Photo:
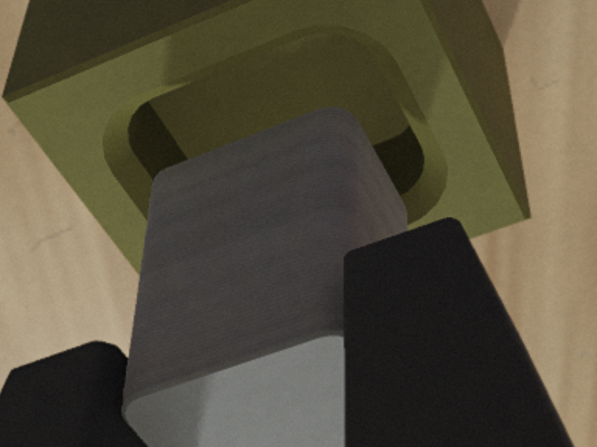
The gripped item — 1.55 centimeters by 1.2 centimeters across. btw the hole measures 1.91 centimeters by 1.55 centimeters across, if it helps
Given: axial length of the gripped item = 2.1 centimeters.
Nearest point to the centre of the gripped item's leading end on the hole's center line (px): (275, 188)
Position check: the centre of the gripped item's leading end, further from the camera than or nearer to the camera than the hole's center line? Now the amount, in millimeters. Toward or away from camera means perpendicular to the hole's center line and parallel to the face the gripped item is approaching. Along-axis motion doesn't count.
Further, 1 mm
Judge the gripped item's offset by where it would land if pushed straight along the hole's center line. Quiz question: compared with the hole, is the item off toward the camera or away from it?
Away from it
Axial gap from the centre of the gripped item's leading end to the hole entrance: 3 mm
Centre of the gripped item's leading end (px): (280, 198)
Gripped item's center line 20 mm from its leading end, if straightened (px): (273, 410)
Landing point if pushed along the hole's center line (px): (281, 173)
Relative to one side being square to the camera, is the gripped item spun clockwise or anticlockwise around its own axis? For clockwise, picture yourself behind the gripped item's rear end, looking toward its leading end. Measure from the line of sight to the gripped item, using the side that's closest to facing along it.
Anticlockwise
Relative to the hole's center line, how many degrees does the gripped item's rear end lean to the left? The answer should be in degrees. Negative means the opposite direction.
0
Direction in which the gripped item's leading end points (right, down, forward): [0.00, -0.71, 0.71]
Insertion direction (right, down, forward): [0.00, -0.71, 0.71]
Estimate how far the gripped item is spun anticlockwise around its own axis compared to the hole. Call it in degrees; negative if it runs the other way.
0
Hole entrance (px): (276, 163)
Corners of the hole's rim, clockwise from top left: (105, 129), (353, 29), (441, 195), (211, 277)
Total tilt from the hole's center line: 0 degrees
